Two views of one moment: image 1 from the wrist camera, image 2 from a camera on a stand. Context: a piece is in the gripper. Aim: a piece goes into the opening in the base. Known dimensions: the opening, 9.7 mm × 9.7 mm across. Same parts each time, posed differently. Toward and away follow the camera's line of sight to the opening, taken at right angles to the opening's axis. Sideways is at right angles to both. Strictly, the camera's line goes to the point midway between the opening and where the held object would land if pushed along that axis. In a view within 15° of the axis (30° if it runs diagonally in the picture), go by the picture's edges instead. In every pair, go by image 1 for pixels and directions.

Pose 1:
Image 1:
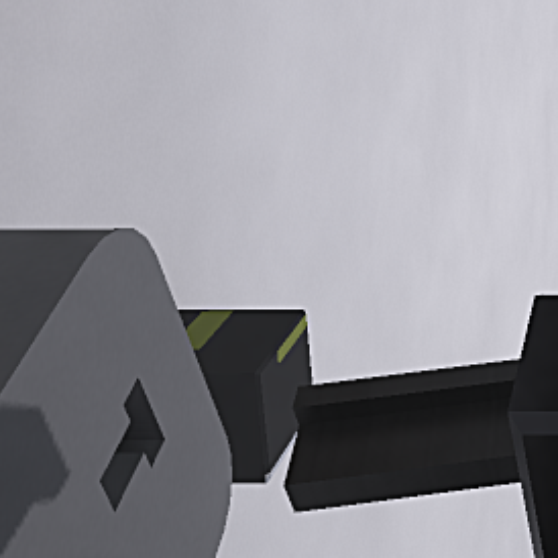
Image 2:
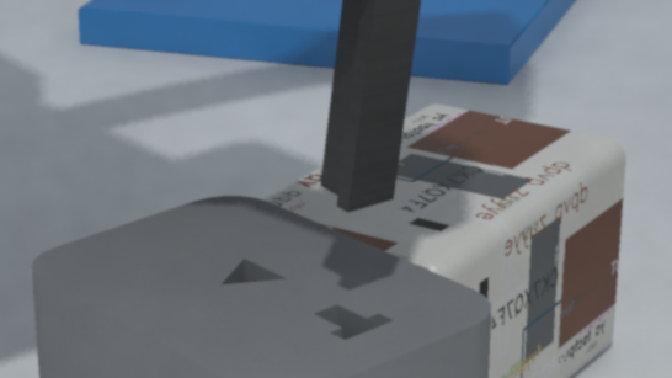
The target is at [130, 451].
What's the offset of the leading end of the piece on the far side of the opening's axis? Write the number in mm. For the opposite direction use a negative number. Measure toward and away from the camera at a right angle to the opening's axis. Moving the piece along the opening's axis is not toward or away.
-4
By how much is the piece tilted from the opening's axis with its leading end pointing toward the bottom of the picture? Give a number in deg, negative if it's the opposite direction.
7
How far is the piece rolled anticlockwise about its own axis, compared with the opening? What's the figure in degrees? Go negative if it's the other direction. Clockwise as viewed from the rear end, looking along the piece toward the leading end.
-1
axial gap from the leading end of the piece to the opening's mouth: 18 mm

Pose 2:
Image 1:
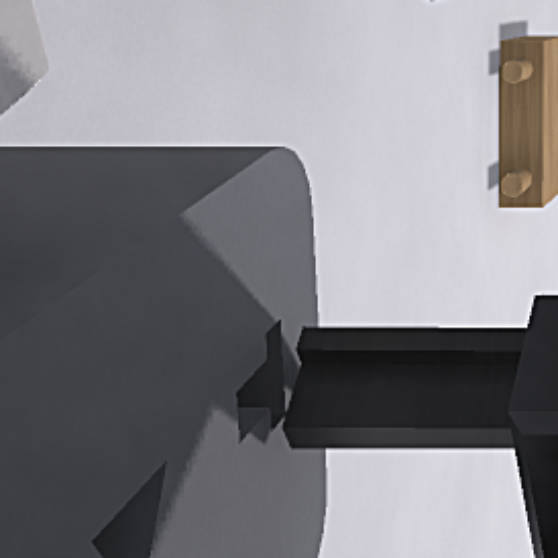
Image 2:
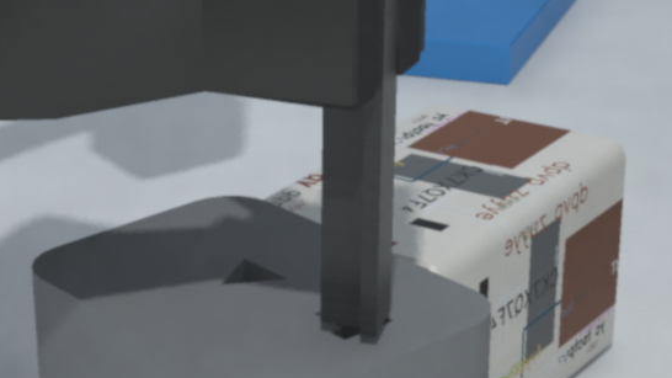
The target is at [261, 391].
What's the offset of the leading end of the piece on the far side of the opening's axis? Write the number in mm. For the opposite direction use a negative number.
4
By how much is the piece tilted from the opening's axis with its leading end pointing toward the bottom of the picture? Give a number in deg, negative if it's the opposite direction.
0
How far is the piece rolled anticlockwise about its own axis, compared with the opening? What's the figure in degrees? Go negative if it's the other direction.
34
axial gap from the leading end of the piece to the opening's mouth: 2 mm

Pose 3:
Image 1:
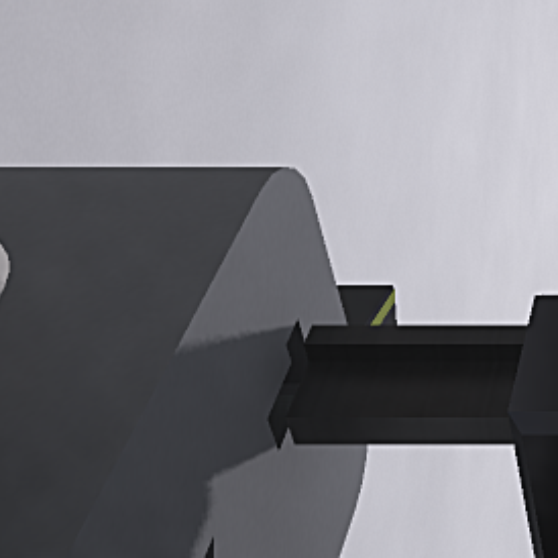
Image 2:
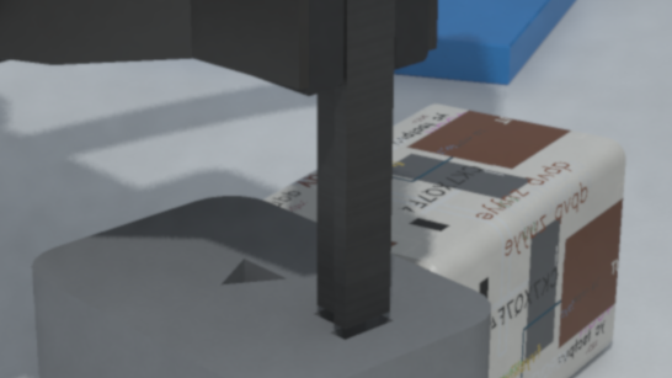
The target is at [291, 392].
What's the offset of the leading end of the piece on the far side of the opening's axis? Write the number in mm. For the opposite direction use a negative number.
0
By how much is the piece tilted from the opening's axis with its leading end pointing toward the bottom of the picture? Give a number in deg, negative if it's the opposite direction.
0
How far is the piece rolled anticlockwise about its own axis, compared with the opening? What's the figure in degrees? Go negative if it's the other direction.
0
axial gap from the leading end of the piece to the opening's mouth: 1 mm

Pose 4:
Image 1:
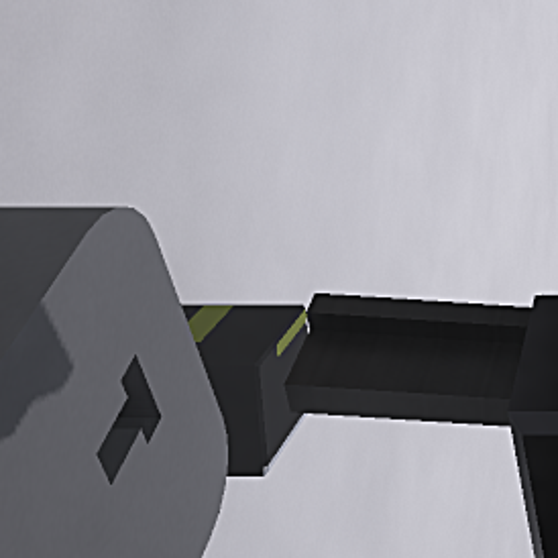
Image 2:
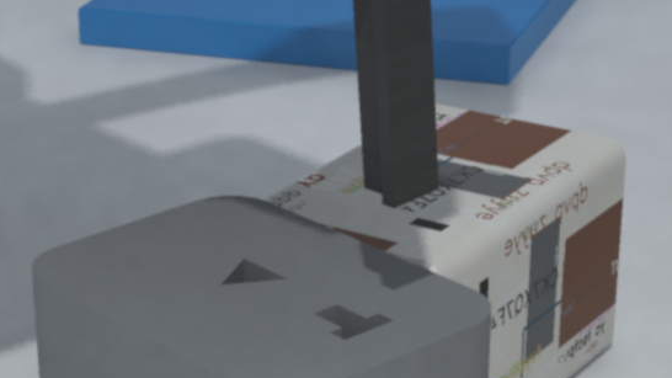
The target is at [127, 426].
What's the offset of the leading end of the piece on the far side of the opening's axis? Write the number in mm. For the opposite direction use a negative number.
-5
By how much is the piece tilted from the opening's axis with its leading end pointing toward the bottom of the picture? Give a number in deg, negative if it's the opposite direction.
-4
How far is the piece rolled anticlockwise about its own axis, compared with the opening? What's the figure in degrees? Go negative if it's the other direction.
0
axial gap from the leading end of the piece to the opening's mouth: 19 mm

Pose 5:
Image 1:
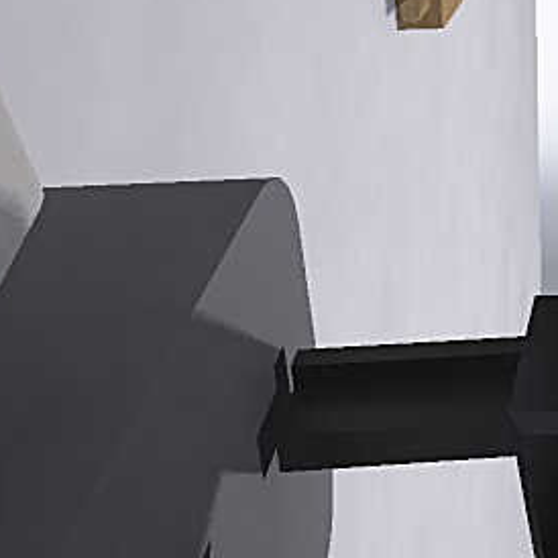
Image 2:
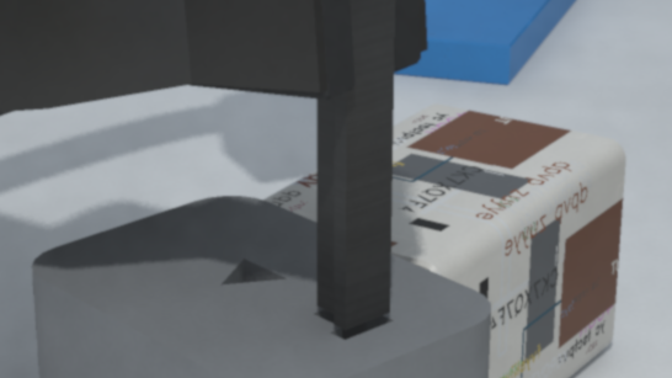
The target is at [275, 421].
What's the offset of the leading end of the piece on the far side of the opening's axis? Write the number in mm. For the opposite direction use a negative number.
0
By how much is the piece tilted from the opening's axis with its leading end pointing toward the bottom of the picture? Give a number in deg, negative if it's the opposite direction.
0
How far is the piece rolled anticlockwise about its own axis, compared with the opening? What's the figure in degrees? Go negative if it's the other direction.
0
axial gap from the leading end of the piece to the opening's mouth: 1 mm

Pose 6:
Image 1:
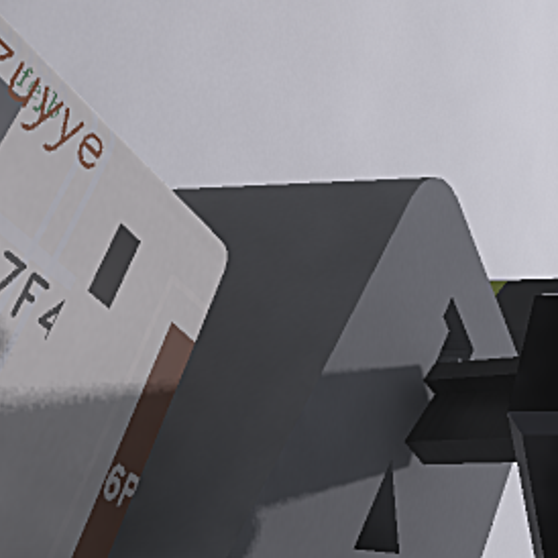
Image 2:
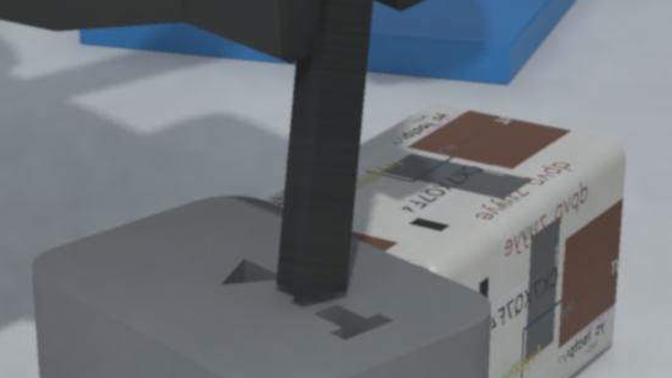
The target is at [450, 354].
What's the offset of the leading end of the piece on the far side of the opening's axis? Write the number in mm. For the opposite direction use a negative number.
-6
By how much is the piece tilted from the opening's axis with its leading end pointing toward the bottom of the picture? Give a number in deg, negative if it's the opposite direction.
2
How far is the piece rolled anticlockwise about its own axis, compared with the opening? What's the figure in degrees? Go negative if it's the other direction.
-1
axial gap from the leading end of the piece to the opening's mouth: 2 mm
